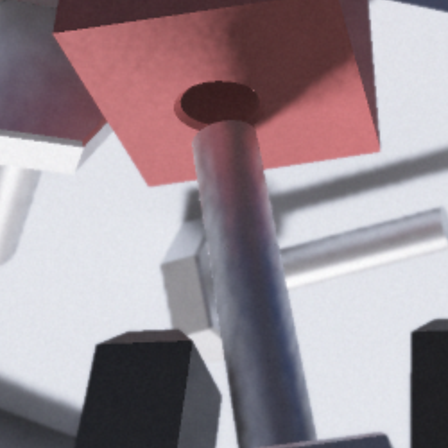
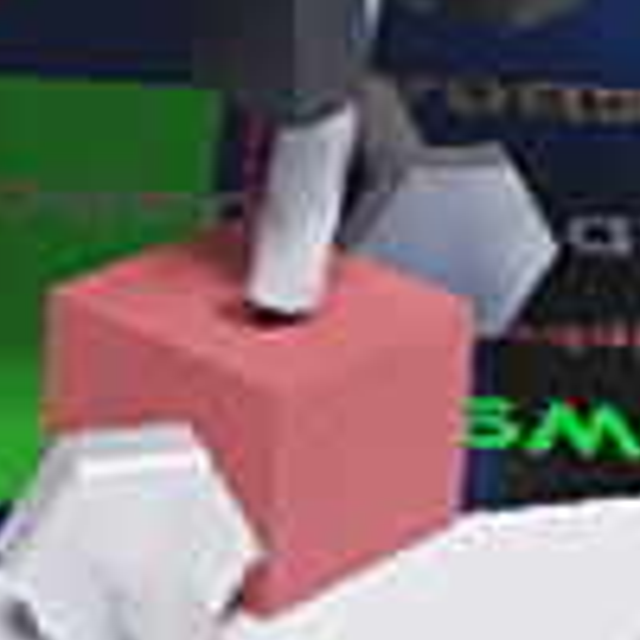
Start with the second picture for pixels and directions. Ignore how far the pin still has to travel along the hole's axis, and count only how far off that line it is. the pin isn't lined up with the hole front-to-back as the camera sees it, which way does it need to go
back, away from the camera
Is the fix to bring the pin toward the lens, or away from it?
Away from the lens, 2 mm.
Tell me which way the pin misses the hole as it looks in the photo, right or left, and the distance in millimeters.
Right, 2 millimeters
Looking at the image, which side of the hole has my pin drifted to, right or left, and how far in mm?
Right, 2 mm
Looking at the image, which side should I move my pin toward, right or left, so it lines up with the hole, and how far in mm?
Left, 2 mm
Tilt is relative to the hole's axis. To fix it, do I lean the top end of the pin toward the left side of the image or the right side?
Left side
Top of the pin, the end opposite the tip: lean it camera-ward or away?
Camera-ward
